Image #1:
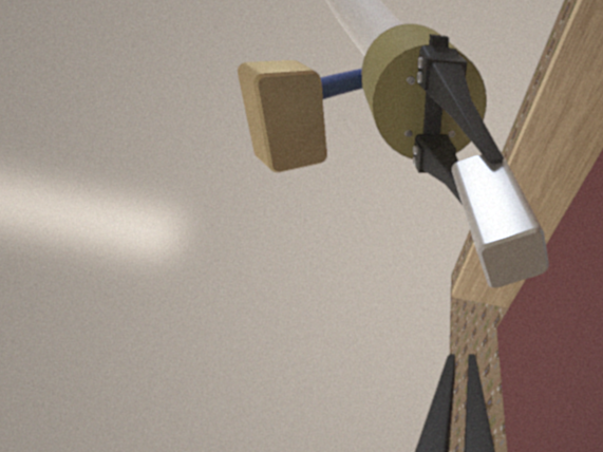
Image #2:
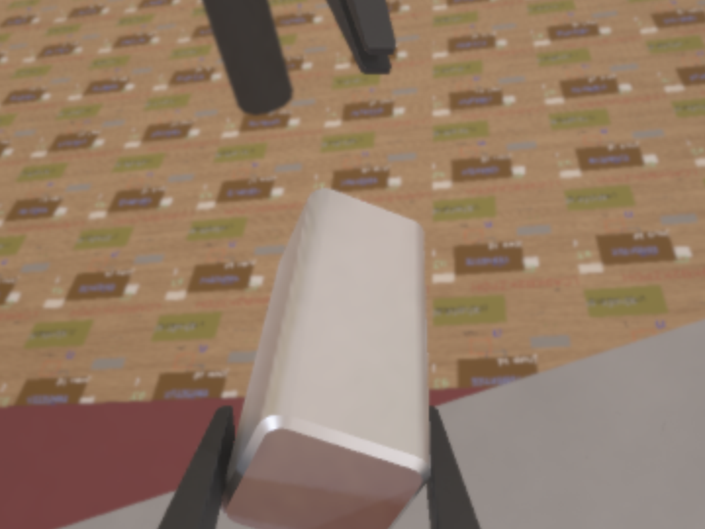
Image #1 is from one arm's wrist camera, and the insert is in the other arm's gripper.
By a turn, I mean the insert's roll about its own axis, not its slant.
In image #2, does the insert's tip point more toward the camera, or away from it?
Away

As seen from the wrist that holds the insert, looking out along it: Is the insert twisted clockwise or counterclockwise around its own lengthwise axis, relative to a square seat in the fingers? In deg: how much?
Clockwise, 23°
